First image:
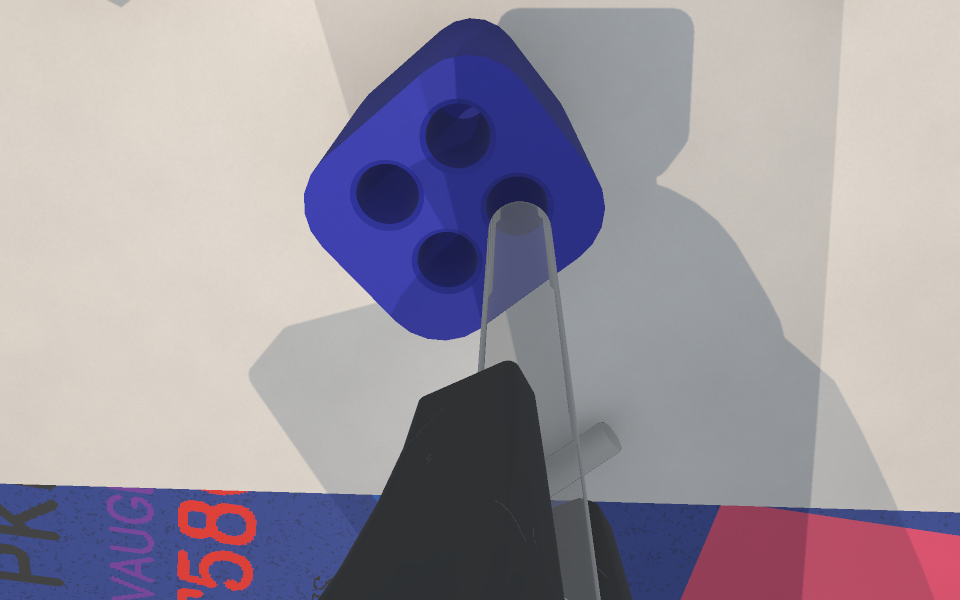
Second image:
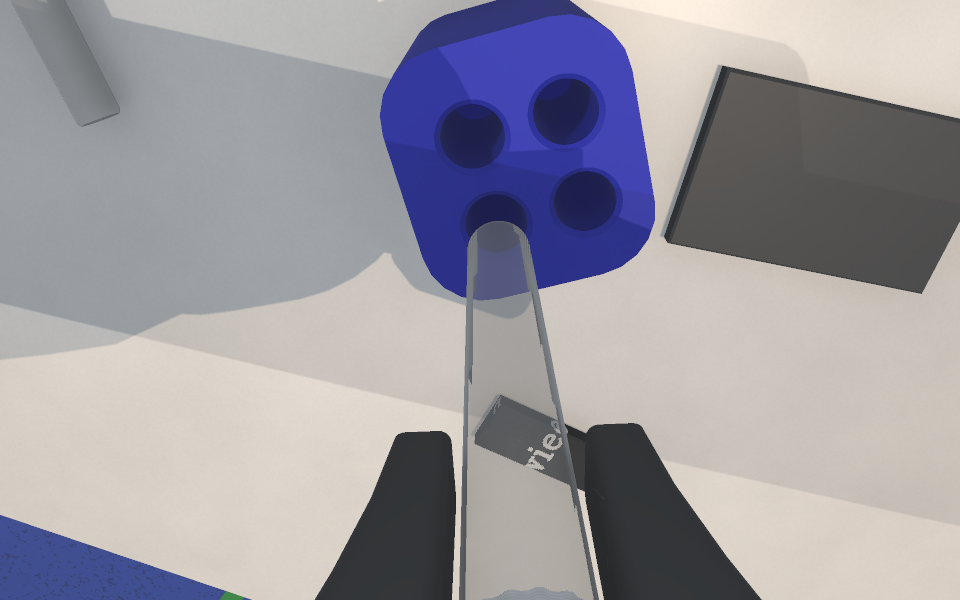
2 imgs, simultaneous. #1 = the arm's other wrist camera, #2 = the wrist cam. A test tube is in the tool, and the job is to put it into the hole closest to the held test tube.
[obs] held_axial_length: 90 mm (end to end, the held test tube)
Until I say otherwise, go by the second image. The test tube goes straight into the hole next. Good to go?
Not yet. Swing the test tube's tail end 2° farther from the camera, pivoting on its tip. Then guide it straight in.
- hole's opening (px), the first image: (517, 208)
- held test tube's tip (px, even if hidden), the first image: (519, 229)
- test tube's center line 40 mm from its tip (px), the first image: (523, 352)
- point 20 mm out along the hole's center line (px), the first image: (522, 251)
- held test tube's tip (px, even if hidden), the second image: (498, 248)
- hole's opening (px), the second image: (496, 225)
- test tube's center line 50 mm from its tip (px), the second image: (512, 410)
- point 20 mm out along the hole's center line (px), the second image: (498, 270)
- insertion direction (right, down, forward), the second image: [0.00, -0.44, 0.90]
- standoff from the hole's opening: 10.9 mm
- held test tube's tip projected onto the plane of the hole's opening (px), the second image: (497, 225)
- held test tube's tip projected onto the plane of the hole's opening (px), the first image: (516, 207)
